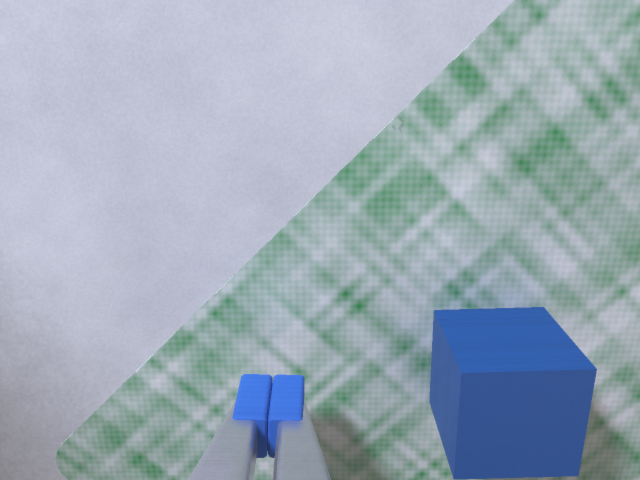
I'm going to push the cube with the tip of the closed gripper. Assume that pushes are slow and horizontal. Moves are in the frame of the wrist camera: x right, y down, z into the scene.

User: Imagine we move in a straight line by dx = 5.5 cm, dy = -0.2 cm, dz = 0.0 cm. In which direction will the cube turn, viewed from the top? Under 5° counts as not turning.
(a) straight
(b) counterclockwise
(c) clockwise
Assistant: a
